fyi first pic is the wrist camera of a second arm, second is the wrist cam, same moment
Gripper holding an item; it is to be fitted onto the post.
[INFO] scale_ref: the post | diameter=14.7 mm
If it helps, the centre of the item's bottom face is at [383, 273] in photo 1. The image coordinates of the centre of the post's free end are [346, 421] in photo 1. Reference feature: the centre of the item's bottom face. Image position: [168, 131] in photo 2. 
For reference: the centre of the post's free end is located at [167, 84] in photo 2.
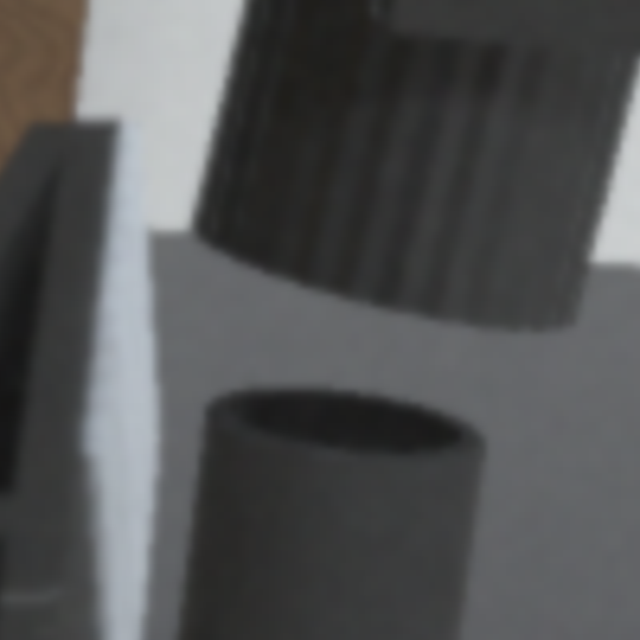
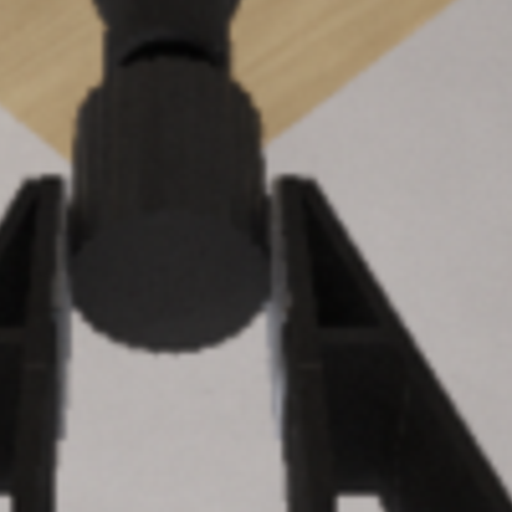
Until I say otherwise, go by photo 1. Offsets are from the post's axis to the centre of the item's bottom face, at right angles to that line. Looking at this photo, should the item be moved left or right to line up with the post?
It should be moved left.

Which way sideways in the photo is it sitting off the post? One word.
right

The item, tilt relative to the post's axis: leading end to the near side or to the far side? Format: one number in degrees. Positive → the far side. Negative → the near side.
-2

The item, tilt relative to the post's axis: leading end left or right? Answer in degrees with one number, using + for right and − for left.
-6

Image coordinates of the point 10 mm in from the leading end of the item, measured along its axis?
[429, 85]

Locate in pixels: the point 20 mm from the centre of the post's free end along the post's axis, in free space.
[396, 41]

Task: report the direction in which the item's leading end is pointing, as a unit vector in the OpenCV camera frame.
[-0.24, 0.95, 0.17]

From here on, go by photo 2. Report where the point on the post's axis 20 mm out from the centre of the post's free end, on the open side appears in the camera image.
[169, 190]

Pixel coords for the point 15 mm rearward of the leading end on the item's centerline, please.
[169, 227]

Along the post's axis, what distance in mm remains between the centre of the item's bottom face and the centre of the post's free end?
8.0 mm

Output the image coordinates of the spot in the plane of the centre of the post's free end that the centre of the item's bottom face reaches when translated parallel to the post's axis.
[167, 91]

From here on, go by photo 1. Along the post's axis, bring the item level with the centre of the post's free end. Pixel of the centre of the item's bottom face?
[363, 422]
